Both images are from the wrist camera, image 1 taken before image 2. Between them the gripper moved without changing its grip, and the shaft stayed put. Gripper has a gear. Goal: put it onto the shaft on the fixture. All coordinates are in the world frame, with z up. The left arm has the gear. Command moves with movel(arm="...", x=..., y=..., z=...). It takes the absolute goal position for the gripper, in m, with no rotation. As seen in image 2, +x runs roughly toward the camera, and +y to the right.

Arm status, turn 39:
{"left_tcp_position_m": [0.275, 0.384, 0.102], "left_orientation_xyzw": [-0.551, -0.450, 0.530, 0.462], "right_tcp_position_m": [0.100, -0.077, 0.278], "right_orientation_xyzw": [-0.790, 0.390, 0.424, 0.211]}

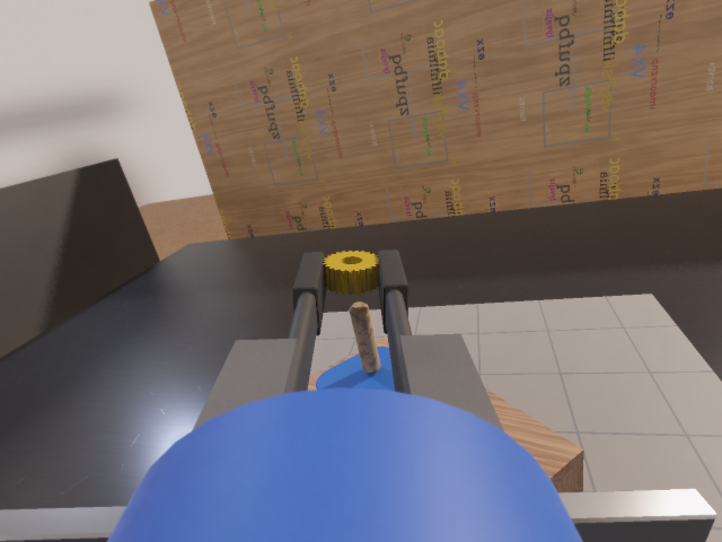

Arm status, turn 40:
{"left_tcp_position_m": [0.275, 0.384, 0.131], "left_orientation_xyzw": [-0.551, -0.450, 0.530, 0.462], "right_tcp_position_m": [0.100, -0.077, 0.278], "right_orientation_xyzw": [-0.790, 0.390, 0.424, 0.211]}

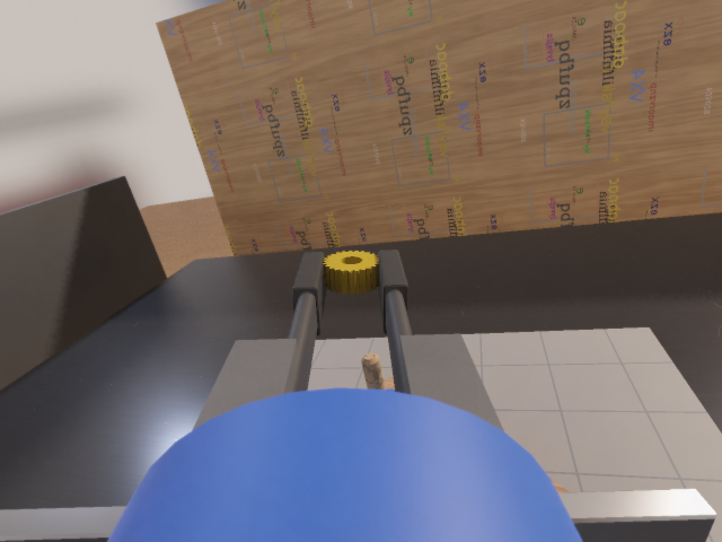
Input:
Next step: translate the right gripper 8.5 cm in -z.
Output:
movel(arm="right", x=0.100, y=-0.077, z=0.193)

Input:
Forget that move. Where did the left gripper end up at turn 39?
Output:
[0.275, 0.384, 0.102]

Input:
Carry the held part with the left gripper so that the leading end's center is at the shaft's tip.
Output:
movel(arm="left", x=0.272, y=0.384, z=0.090)
